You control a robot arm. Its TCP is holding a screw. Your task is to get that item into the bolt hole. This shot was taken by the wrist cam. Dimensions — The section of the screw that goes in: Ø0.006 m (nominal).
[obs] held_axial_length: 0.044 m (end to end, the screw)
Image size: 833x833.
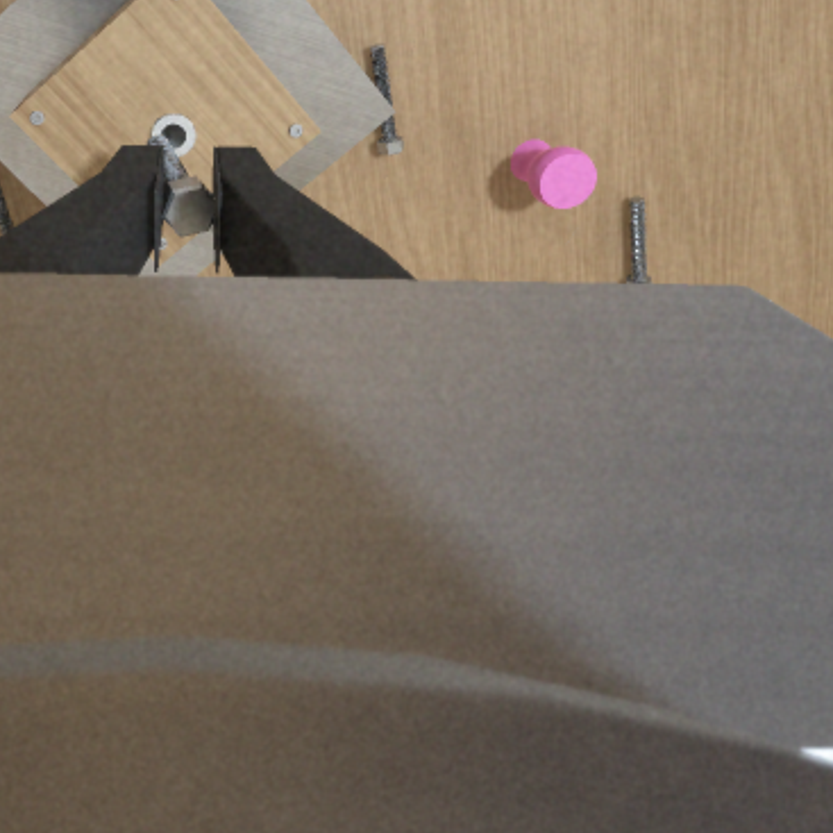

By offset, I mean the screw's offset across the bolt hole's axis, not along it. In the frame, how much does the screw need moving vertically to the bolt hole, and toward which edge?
6.3 mm, toward the bottom edge

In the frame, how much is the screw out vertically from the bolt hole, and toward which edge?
6.3 mm, toward the top edge

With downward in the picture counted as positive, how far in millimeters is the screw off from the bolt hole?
-6.3 mm

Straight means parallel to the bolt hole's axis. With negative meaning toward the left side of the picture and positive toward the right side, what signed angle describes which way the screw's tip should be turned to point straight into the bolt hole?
+7°

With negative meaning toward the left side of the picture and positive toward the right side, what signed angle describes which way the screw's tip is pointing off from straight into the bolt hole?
-7°

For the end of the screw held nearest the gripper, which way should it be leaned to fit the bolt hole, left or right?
left

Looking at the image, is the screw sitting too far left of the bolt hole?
Yes

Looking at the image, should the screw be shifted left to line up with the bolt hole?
No

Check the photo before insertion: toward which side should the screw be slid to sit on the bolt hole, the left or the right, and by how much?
The right, 4.7 mm
